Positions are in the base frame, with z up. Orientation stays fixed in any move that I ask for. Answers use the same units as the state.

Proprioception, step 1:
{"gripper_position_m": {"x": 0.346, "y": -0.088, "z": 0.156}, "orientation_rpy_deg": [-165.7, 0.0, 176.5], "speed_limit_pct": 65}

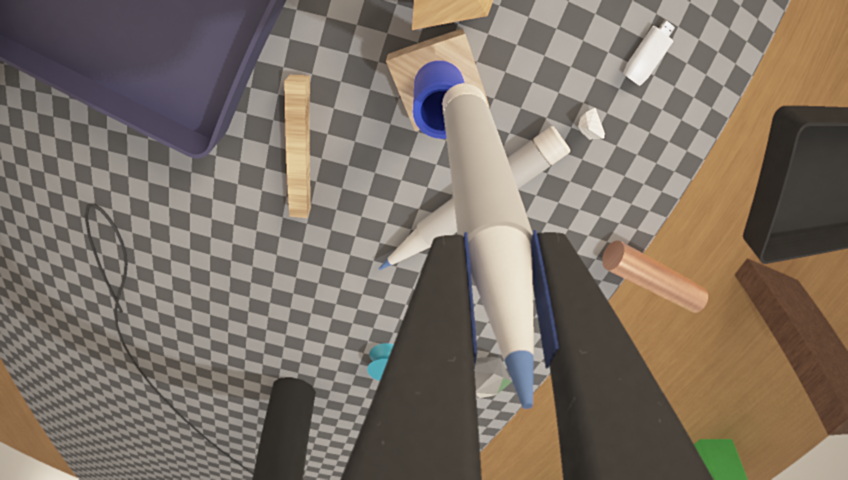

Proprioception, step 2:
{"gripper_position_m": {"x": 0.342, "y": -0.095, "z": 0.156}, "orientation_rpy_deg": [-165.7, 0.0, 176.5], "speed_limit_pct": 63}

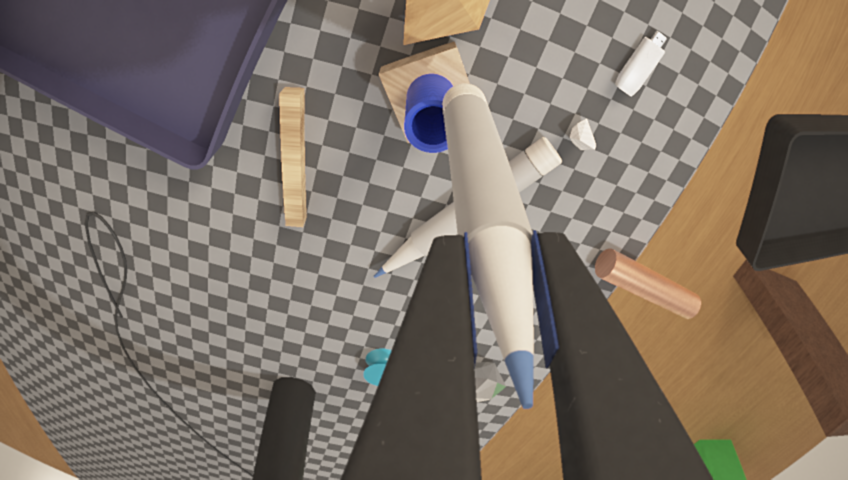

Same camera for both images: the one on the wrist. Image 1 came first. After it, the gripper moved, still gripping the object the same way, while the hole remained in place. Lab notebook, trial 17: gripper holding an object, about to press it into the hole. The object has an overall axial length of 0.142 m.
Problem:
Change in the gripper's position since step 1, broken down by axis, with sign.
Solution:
{"x": -0.004, "y": -0.007, "z": 0.000}
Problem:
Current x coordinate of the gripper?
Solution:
0.342
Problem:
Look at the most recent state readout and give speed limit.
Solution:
63%
